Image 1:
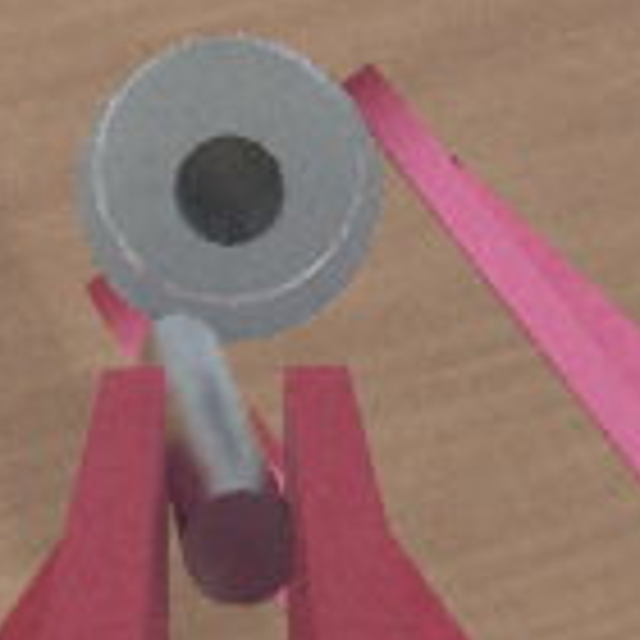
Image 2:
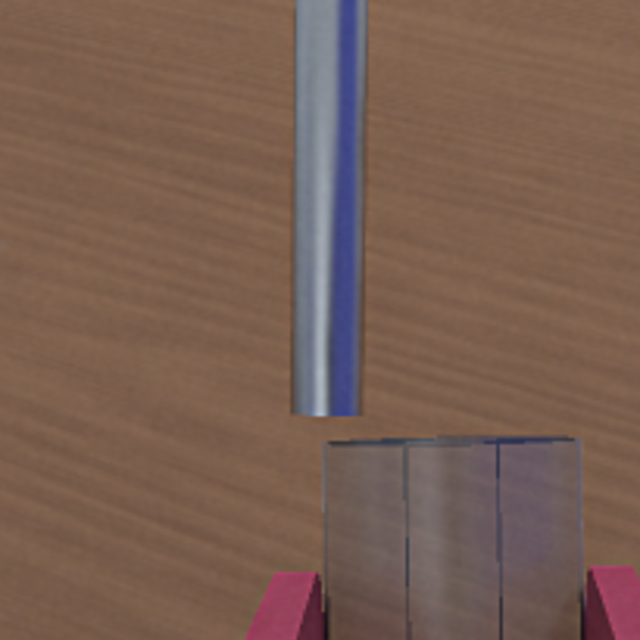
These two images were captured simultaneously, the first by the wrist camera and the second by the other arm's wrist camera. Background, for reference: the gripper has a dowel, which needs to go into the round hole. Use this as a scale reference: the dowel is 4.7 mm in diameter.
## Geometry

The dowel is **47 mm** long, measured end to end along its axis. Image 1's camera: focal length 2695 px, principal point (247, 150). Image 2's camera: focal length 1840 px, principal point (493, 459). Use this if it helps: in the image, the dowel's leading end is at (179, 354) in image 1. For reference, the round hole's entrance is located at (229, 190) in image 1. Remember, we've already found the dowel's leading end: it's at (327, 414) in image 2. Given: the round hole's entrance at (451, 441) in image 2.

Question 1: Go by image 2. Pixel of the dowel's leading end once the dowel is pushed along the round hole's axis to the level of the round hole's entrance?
(327, 440)
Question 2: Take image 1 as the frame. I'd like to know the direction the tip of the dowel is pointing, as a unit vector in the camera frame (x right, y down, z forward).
[-0.08, -0.09, 0.99]
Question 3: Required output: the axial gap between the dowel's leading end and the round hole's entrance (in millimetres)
1.7 mm
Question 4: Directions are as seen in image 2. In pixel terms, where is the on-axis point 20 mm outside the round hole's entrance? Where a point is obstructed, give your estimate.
(446, 147)
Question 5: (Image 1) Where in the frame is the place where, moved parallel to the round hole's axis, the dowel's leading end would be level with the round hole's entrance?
(179, 350)
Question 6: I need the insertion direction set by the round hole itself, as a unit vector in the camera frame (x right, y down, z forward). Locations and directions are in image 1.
[-0.01, -0.05, 1.00]
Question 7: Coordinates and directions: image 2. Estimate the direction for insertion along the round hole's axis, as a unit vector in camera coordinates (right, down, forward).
[0.02, 1.00, -0.02]
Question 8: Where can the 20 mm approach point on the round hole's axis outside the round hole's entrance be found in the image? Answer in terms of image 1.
(230, 217)
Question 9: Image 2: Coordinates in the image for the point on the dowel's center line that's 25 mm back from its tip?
(331, 23)
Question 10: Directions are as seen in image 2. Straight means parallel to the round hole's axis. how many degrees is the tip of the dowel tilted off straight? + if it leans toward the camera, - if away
-4°
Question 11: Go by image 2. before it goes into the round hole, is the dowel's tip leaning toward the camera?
no
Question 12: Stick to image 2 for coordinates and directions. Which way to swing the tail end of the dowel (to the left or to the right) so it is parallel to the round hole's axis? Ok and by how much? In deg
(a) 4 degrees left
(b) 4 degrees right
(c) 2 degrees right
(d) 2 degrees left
d
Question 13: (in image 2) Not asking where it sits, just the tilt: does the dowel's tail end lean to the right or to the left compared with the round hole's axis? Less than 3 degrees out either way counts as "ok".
ok
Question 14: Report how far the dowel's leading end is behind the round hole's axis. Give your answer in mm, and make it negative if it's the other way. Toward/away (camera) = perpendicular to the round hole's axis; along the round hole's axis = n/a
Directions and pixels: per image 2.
-5.2
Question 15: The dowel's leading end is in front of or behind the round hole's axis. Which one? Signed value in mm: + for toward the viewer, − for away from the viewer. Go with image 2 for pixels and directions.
5.2
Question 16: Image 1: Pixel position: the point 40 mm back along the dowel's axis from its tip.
(229, 509)
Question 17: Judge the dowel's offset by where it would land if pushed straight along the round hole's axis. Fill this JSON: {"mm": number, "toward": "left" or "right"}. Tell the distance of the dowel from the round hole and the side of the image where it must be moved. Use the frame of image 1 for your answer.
{"mm": 2.9, "toward": "right"}
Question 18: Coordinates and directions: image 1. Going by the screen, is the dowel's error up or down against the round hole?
The error is down on the screen.
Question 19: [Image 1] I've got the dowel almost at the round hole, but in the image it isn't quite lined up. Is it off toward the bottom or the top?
bottom
